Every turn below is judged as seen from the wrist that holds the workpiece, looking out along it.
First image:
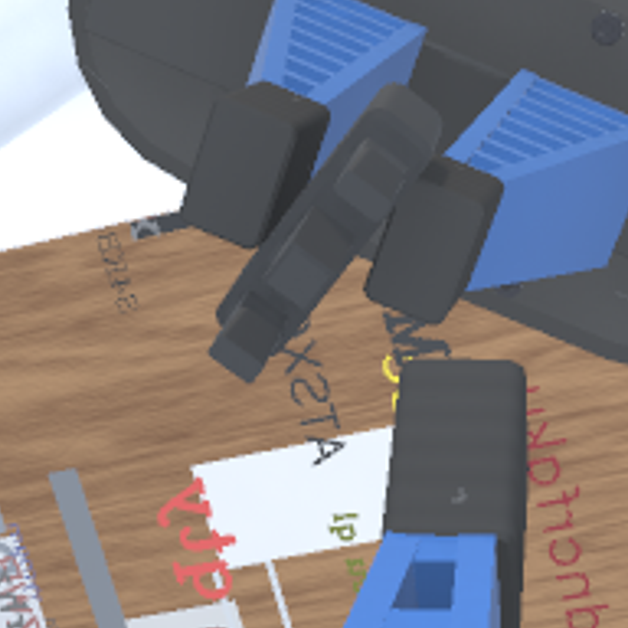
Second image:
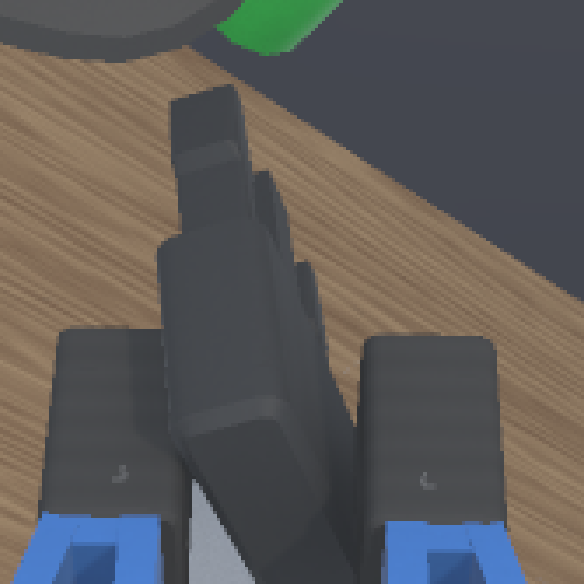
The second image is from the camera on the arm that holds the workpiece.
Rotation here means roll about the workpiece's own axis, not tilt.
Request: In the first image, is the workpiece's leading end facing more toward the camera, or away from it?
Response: Toward

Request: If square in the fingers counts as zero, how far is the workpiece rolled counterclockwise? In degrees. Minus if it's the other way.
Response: 17
